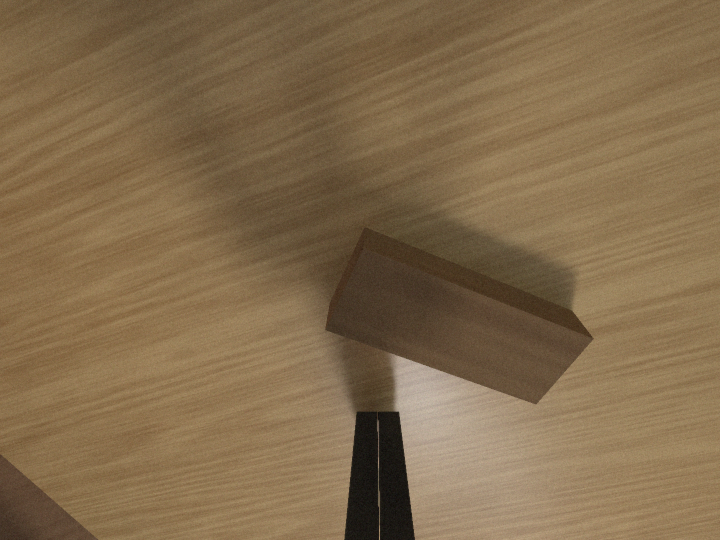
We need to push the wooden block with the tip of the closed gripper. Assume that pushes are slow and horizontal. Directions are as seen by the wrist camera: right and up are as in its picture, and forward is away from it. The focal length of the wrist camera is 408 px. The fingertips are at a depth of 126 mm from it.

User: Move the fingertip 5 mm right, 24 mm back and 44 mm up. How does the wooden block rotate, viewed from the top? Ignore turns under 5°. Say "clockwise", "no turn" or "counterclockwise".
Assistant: clockwise

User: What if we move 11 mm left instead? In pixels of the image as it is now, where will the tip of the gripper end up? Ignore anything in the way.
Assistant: [342, 431]

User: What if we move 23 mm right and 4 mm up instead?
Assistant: [452, 419]

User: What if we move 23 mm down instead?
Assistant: [378, 507]
